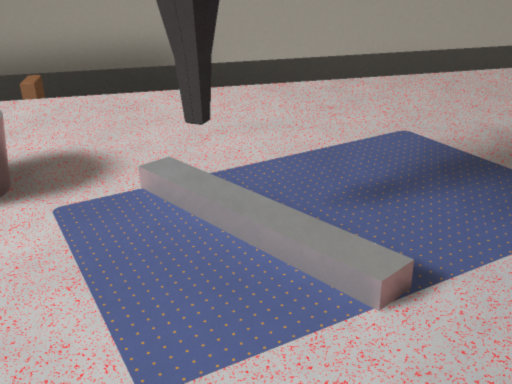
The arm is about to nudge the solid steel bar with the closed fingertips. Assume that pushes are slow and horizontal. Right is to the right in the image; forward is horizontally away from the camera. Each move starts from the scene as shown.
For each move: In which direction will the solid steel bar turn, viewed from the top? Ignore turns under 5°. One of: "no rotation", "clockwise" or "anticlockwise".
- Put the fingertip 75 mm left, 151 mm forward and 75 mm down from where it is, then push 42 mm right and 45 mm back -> no rotation
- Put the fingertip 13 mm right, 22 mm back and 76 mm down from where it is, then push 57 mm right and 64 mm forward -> anticlockwise
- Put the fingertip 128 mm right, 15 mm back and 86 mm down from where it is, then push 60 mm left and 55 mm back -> clockwise
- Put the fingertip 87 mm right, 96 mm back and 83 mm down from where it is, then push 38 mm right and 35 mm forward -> anticlockwise
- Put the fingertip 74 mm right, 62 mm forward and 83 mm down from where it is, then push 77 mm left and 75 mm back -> anticlockwise
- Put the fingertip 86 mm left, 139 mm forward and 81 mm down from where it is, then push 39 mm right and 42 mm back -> no rotation
